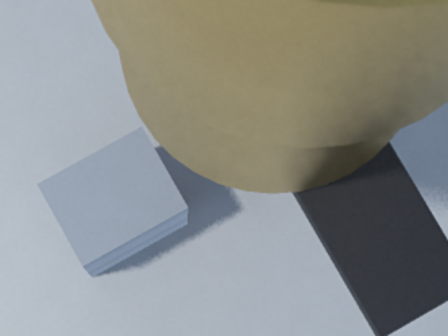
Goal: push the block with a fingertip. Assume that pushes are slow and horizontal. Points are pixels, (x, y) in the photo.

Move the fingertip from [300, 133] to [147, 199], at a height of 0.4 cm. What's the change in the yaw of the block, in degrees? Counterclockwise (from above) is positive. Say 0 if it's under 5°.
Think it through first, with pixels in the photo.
In the photo, it goes mostly left.
The center of mass is at [115, 205]. Projected to the push's height, it's at [118, 211].
The push's line passes through the center of mass.
Pushing left, through the center of mass, slides it with almost no turn.
Answer: 0
